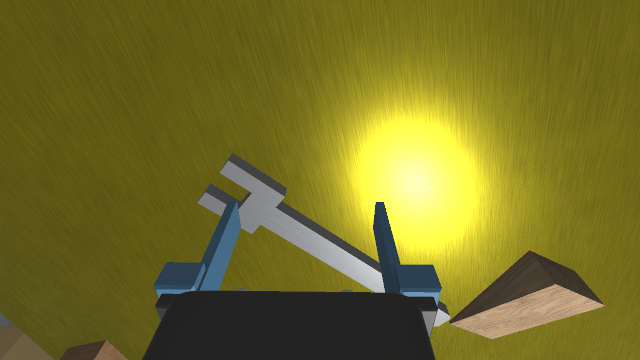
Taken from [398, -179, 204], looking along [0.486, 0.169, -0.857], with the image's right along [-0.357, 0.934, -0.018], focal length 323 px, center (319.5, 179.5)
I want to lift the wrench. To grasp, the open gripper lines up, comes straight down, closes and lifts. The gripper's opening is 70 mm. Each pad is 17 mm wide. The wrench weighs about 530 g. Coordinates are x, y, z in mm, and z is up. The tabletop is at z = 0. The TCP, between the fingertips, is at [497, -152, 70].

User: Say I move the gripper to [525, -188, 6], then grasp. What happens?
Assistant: It swings in the fingers, since they grip too far from its center of mass.
